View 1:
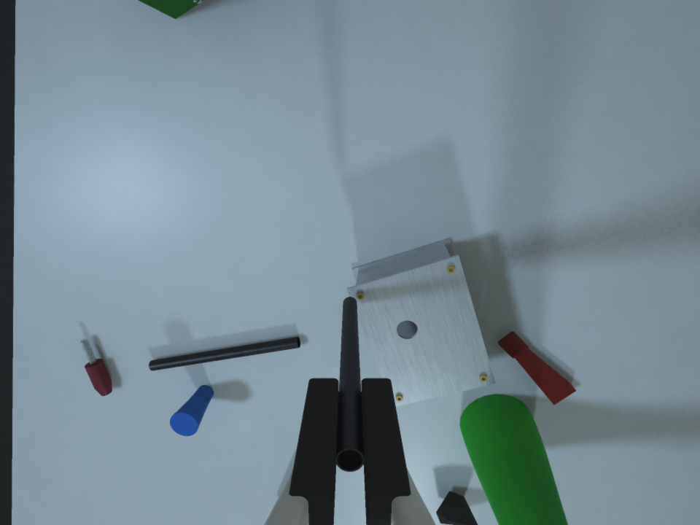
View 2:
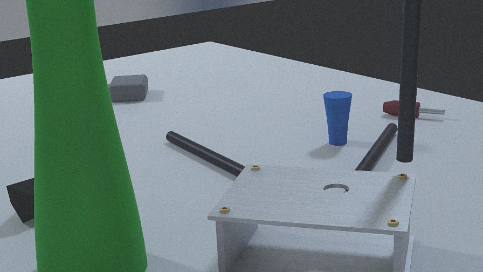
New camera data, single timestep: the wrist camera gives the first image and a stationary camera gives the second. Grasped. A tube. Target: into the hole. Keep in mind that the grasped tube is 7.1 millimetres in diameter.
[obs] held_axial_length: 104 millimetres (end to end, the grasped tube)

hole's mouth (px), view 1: (407, 329)
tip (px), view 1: (349, 303)
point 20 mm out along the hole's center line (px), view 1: (409, 350)
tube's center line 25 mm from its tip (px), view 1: (349, 324)
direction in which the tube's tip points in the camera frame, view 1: [0.00, -0.27, 0.96]
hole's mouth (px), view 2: (336, 188)
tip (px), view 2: (404, 159)
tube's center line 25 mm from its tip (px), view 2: (407, 105)
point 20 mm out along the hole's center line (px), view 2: (336, 143)
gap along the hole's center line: 0.68 cm
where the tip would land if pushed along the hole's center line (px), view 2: (404, 173)
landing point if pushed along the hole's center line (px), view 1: (351, 297)
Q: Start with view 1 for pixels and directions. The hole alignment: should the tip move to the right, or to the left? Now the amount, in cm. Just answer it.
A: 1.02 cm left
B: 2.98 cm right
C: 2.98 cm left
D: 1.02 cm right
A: B
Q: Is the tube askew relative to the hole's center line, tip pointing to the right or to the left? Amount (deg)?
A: 5° left
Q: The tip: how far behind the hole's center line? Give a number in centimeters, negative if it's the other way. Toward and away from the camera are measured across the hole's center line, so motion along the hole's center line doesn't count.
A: -1.72
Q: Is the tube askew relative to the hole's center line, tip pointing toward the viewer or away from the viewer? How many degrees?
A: 4° away
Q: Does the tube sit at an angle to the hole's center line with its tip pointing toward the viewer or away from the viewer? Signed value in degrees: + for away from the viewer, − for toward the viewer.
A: 4
